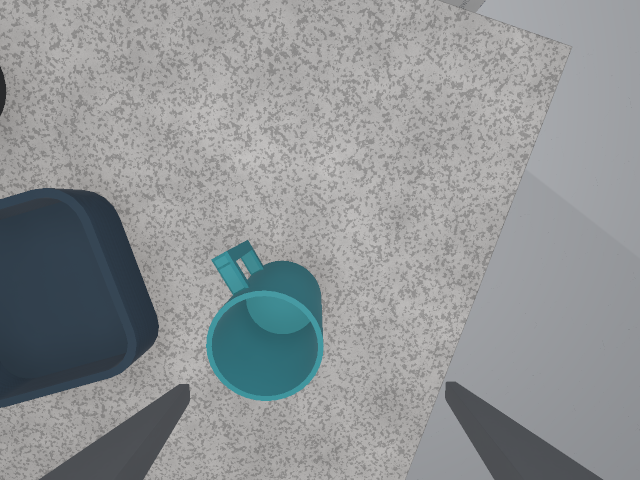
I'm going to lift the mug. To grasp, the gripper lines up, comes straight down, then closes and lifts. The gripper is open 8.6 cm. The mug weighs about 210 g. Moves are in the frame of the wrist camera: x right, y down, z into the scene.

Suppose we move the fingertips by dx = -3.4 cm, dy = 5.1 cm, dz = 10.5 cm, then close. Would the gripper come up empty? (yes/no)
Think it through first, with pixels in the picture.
Open fingertips: (210, 383) and (332, 382)
Their height above the table: 7.3 cm
Way in: clear.
The fingers overlap it by 1.8 cm from their tips.
They meet a corner or a slope.
That's too steep for friction to hold.
Answer: yes

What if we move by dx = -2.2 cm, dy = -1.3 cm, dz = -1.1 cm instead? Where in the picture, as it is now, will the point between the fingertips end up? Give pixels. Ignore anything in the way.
(242, 367)

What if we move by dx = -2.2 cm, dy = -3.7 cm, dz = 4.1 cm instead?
(273, 267)

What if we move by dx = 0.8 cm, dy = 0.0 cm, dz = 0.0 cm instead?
(342, 390)

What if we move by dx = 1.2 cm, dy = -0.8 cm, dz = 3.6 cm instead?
(344, 331)

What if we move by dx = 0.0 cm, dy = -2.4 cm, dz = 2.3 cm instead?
(318, 303)

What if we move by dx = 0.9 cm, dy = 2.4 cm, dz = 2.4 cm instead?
(340, 418)
